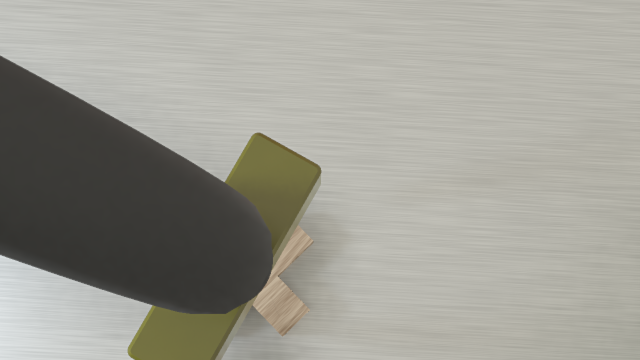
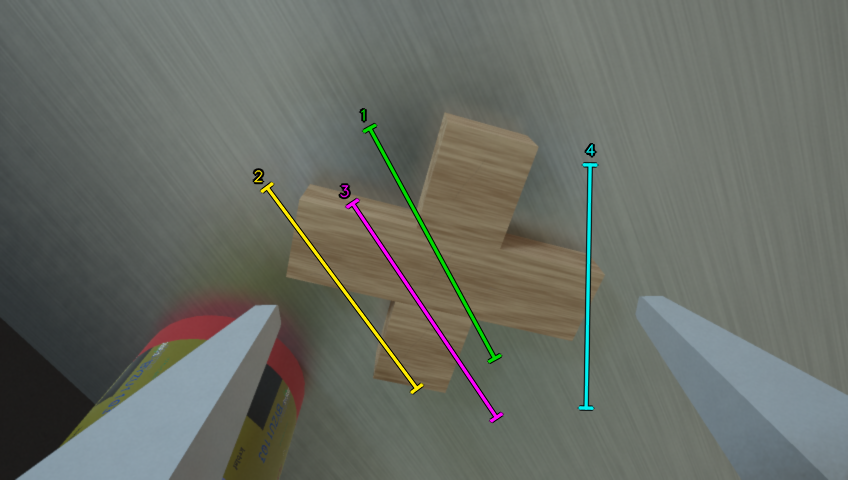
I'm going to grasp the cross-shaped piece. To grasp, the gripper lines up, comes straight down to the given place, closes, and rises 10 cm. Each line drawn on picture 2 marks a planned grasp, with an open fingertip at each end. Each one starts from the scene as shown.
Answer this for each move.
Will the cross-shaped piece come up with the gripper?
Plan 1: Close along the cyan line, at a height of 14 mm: No.
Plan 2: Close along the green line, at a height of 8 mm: Yes.
